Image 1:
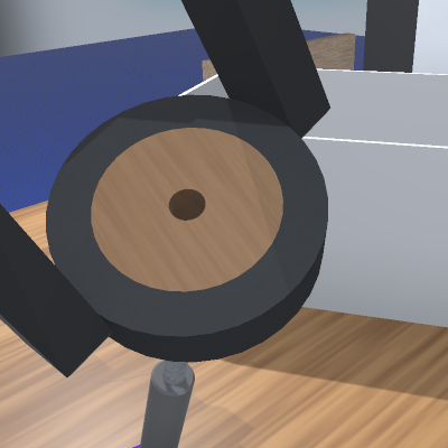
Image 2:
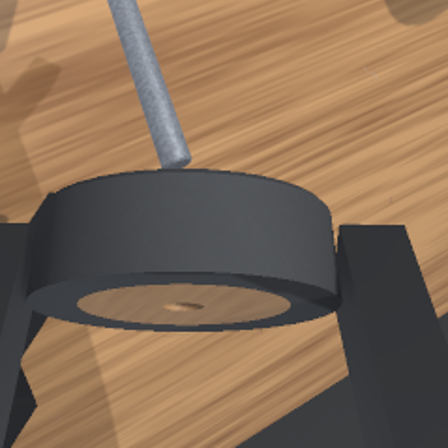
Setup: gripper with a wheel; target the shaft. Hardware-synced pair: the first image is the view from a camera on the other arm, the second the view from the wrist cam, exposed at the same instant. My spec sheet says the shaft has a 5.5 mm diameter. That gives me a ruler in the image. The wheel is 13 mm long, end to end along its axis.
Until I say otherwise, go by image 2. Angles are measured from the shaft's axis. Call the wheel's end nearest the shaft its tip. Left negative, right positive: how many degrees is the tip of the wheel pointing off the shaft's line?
19.5°

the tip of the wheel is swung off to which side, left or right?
right

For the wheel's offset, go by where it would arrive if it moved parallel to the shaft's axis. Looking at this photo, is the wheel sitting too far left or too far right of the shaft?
It's sitting too far left.

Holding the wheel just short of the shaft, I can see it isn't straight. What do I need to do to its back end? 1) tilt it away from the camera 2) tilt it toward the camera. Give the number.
1
